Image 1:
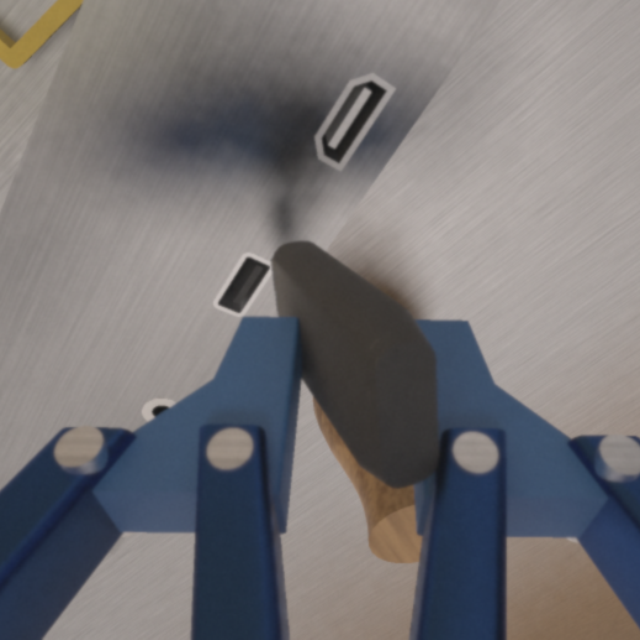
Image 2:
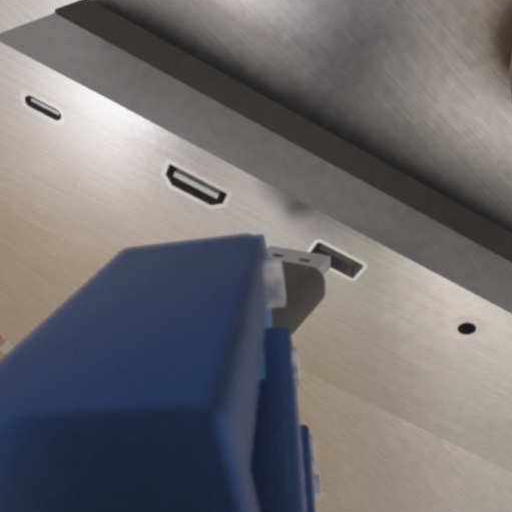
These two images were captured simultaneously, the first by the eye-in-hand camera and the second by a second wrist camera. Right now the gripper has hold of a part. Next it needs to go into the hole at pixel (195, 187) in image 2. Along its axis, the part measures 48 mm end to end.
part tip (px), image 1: (286, 285)
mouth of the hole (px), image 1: (350, 120)
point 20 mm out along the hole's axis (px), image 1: (369, 168)
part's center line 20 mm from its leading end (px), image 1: (322, 323)
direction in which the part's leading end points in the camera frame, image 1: [-0.38, -0.27, 0.89]
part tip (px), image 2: (300, 259)
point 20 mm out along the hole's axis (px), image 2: (162, 237)
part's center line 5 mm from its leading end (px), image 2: (289, 269)
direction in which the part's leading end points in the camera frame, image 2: [0.50, -0.37, 0.78]
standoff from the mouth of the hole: 10 mm
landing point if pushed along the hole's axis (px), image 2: (306, 232)
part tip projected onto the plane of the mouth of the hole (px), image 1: (283, 253)
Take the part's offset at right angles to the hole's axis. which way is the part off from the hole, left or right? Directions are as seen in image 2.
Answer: right
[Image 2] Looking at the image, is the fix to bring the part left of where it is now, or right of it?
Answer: The fix is to bring it left.
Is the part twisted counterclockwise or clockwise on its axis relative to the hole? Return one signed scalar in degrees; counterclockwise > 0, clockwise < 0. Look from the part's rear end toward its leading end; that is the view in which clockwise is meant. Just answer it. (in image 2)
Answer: 34
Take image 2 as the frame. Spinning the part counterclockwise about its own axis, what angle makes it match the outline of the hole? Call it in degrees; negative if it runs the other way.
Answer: -34
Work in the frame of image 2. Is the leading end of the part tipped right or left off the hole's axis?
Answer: right
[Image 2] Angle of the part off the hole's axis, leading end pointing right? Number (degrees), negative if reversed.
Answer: 21
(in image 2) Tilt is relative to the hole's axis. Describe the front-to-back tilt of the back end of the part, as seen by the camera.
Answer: Leaning toward the camera
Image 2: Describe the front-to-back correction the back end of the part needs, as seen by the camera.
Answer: Leaning away from the camera
